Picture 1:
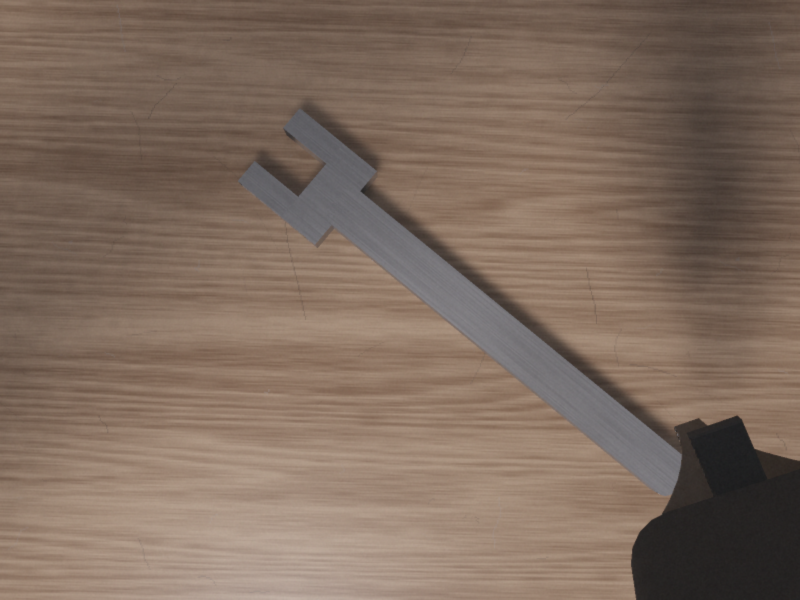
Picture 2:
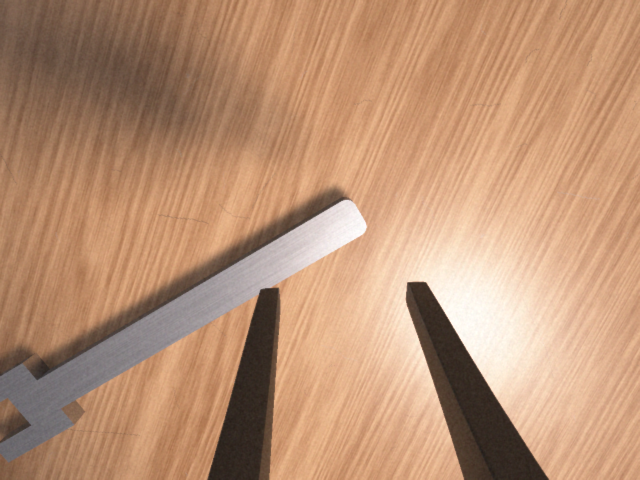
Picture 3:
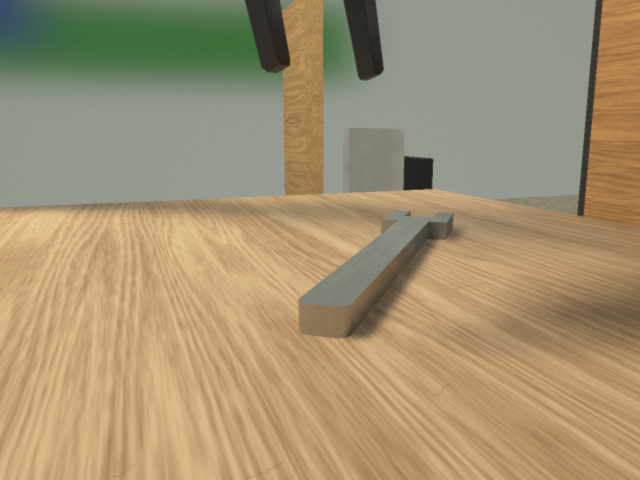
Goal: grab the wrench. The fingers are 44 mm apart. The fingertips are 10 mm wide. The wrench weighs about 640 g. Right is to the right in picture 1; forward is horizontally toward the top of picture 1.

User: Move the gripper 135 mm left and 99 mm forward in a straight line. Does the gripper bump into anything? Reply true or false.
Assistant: false
